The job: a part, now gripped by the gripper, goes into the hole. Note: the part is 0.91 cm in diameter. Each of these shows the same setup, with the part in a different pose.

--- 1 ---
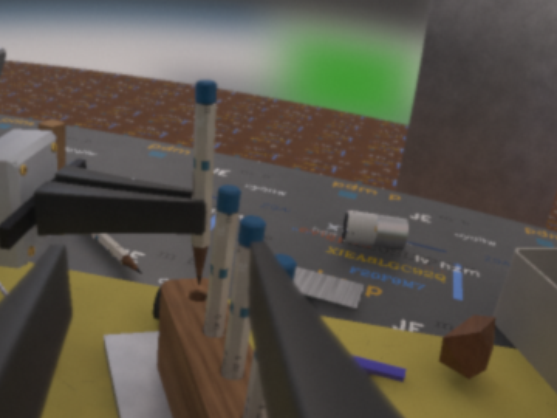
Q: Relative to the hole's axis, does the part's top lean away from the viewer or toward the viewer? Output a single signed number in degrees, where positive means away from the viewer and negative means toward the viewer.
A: 2
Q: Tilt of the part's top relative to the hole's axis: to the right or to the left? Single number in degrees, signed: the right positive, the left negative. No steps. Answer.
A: -3
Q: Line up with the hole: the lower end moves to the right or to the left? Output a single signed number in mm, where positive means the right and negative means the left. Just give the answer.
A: 0
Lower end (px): [198, 284]

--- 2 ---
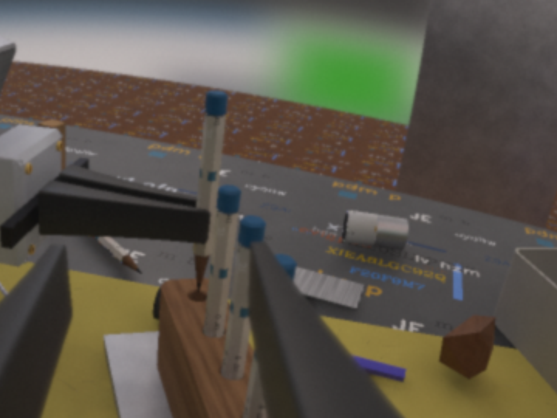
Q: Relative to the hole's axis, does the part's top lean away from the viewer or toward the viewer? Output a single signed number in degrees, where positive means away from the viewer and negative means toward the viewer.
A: 0
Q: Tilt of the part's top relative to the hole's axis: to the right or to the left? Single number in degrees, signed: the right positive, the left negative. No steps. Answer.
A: 0
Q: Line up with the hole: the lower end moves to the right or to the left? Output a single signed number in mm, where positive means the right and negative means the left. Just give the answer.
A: 0
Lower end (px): [198, 291]

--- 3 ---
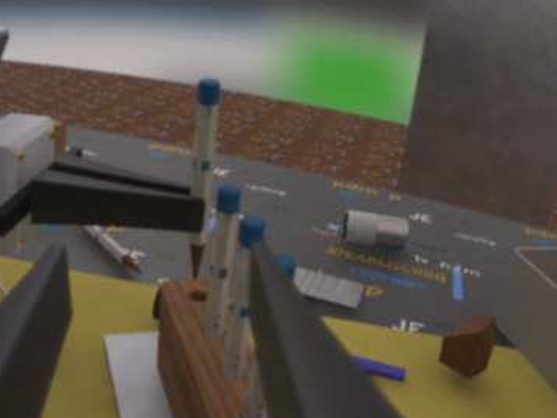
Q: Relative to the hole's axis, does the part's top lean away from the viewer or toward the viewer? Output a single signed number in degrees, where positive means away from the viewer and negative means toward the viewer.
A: -4
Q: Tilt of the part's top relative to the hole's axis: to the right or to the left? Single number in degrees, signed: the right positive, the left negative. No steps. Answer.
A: -1
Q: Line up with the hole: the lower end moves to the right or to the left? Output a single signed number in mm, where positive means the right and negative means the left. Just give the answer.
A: 2
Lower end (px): [194, 279]

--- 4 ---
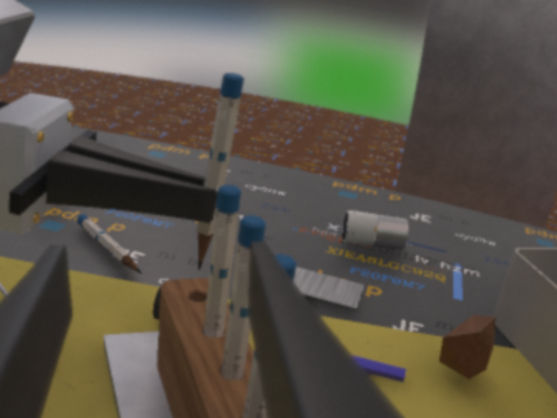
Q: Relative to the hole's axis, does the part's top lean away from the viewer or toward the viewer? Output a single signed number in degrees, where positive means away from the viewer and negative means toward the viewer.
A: -1
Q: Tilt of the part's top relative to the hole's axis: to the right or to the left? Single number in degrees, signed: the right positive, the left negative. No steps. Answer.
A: 4
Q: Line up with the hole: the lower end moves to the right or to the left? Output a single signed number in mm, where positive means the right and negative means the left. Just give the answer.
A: 1
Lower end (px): [198, 269]

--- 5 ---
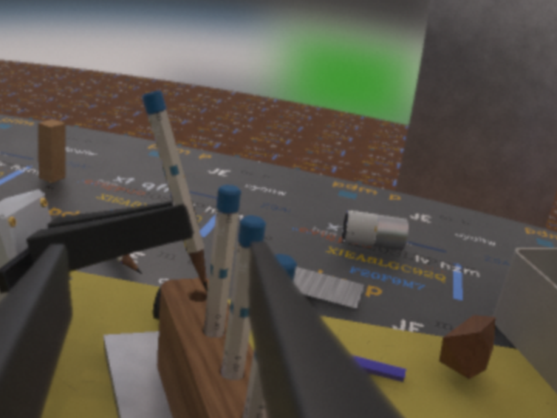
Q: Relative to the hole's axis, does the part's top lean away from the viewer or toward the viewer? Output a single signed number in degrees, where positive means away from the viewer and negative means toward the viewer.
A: 10
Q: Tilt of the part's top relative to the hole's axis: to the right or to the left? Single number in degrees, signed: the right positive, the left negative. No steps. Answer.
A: -20
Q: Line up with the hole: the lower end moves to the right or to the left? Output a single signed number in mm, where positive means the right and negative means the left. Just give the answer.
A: -4
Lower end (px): [207, 291]

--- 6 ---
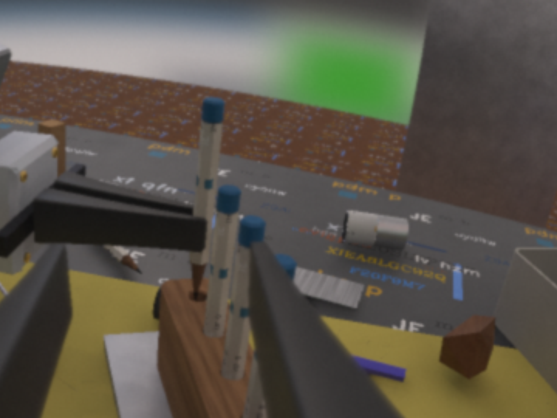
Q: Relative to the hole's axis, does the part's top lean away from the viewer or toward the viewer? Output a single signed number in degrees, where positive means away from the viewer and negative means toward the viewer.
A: 0
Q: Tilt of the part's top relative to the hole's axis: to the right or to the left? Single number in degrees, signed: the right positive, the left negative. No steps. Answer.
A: 0
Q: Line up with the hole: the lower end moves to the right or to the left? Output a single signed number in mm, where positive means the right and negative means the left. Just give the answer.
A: 1
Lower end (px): [195, 300]

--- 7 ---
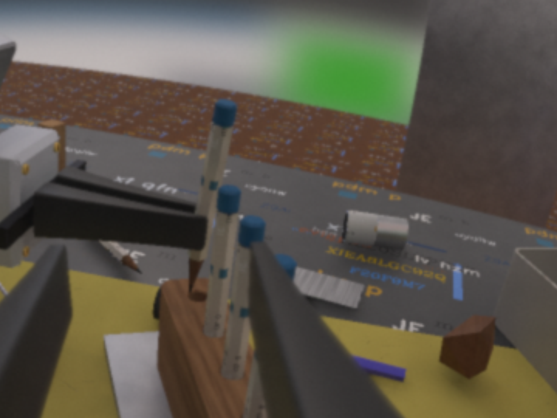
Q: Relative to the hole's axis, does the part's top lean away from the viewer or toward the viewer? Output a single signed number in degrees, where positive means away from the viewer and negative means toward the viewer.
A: -6
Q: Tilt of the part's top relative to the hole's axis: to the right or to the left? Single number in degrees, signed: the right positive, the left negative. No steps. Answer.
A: 5
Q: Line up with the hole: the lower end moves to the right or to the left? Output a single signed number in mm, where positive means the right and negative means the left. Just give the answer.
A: 4
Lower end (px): [189, 292]

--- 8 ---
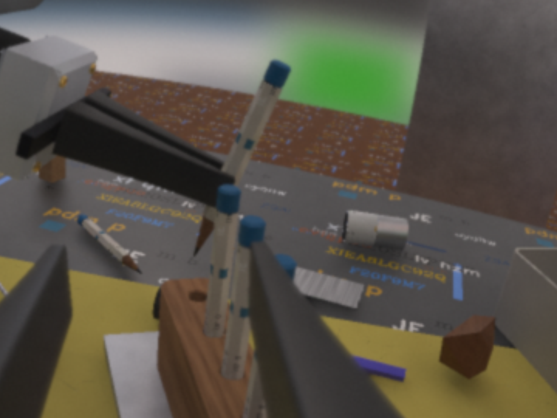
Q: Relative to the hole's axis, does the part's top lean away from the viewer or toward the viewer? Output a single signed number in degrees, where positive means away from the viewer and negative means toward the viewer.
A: -2
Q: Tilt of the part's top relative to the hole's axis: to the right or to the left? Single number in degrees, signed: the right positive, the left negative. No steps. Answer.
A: 17
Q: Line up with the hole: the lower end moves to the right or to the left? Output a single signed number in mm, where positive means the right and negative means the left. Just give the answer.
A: 3
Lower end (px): [194, 256]
